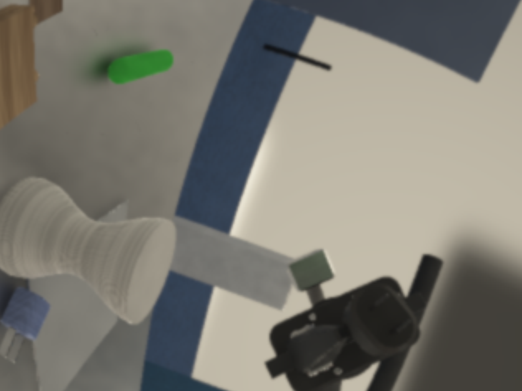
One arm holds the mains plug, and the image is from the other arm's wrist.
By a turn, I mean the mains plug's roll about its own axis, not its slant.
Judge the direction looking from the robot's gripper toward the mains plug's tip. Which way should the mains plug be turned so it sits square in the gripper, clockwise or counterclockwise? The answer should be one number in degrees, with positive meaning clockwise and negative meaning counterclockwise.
-15
